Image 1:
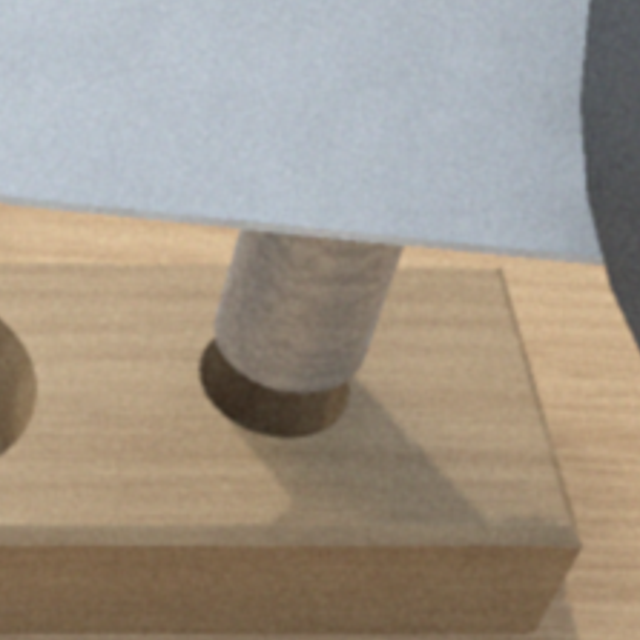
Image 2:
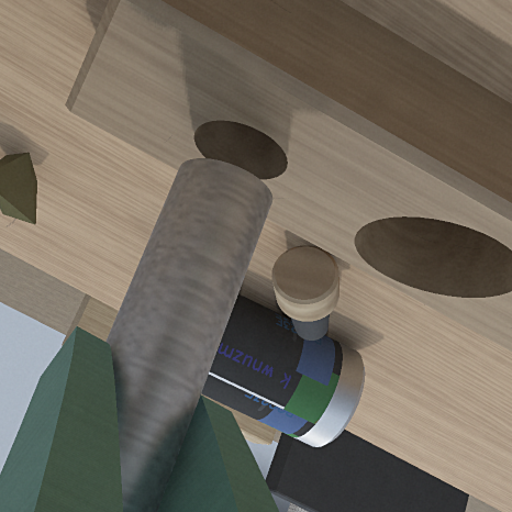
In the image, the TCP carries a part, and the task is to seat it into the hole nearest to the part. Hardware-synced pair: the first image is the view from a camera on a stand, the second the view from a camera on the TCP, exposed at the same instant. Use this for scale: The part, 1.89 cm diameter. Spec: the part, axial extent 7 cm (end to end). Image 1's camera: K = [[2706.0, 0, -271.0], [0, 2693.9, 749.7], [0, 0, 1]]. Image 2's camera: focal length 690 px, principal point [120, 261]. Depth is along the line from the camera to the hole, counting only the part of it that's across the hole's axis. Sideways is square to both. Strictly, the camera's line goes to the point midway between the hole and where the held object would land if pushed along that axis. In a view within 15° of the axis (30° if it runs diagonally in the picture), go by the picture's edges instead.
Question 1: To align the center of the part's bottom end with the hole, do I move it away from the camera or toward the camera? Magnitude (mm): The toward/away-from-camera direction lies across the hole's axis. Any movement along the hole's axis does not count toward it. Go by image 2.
0 mm
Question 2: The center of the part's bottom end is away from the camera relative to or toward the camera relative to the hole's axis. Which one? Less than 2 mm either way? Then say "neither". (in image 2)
neither
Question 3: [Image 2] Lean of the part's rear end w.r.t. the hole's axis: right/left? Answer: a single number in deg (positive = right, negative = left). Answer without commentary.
1
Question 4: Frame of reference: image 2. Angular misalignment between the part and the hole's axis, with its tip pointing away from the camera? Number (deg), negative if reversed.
-2
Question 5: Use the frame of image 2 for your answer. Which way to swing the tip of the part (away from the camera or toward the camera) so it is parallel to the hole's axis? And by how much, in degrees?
away, 2°
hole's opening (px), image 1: [274, 379]
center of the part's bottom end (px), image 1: [290, 335]
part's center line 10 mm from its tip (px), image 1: [308, 277]
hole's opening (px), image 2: [239, 151]
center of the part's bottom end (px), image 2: [225, 185]
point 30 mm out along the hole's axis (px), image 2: [183, 285]
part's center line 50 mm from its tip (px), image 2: [126, 433]
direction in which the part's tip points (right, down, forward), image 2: [0.38, -0.88, 0.28]
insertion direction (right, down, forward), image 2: [0.40, -0.86, 0.31]
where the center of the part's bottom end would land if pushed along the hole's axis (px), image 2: [239, 151]
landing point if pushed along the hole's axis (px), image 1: [274, 378]
